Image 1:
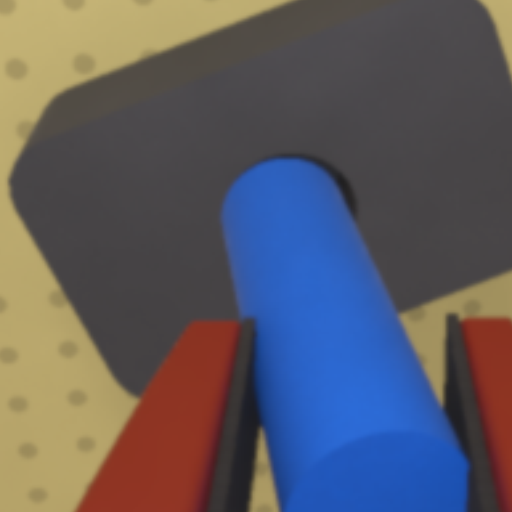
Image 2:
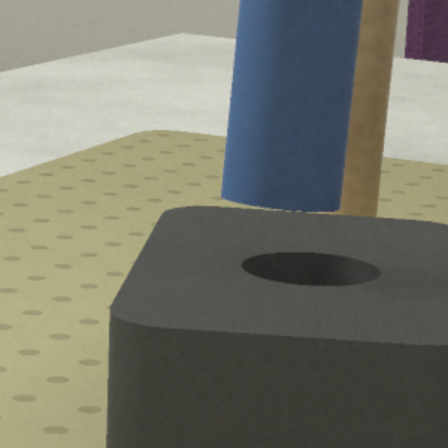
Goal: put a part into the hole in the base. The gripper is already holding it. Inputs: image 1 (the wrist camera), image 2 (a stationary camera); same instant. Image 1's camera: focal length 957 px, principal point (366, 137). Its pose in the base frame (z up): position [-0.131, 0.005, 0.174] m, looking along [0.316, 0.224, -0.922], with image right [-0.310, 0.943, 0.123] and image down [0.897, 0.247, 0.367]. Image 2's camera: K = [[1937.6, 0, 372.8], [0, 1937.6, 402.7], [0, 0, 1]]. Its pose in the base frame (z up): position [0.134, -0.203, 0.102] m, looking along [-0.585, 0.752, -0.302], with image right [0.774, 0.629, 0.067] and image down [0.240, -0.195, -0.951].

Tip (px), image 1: (283, 214)
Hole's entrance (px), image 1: (291, 214)
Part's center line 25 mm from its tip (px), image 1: (310, 296)
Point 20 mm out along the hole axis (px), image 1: (298, 273)
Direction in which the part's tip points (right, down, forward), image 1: [-0.22, -0.37, 0.90]
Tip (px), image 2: (280, 202)
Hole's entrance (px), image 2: (311, 268)
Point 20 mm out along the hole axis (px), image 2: (318, 146)
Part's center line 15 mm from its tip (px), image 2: (290, 109)
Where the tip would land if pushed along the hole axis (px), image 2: (277, 265)
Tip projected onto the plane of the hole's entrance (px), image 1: (280, 187)

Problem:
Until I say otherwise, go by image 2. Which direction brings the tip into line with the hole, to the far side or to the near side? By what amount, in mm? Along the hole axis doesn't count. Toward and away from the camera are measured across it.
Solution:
Near side, 0.4 mm

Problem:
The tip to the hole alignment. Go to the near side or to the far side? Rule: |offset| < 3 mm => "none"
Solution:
none

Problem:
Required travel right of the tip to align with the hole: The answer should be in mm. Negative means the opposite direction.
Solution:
5.5

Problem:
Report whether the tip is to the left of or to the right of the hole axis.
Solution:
Left

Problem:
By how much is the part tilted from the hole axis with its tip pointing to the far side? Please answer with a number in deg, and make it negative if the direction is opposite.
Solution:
-5

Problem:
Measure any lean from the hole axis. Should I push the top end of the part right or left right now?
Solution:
Left

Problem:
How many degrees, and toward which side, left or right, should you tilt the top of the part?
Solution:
3 degrees, left

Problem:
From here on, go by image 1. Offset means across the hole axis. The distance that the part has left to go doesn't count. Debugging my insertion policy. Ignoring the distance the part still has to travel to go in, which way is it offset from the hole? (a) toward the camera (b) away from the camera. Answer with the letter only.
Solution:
a

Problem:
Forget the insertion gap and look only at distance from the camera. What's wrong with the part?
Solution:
Too close to the camera.
